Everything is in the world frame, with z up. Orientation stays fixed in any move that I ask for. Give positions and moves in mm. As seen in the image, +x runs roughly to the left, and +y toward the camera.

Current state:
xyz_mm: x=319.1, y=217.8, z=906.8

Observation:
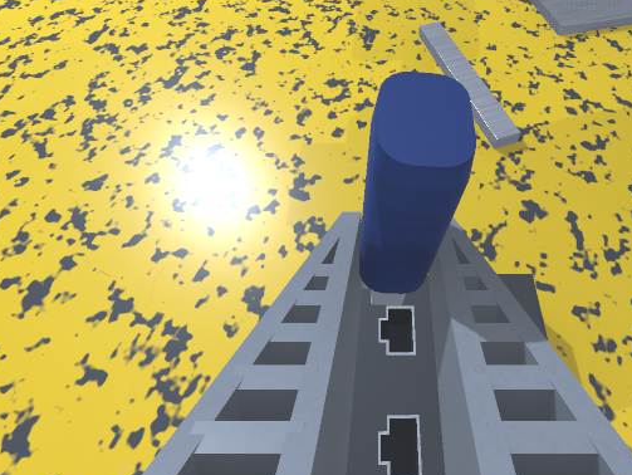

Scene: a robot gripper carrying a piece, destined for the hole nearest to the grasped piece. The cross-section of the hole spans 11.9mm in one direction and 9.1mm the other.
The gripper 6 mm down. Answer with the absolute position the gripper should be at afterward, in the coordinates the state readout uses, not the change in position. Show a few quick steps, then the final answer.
Now at x=319.1, y=217.8, z=906.8
Move by x=0.0, y=0.0, z=-6.0
x: 319.1 + 0.0 = 319.1
y: 217.8 + 0.0 = 217.8
z: 906.8 - 6.0 = 900.8
=> x=319.1, y=217.8, z=900.8
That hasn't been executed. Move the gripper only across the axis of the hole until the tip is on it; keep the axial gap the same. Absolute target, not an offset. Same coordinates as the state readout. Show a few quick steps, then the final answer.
Now at x=319.1, y=217.8, z=906.8
Move by x=-4.3, y=-0.7, z=0.0
x: 319.1 - 4.3 = 314.8
y: 217.8 - 0.7 = 217.1
z: 906.8 + 0.0 = 906.8
=> x=314.8, y=217.1, z=906.8
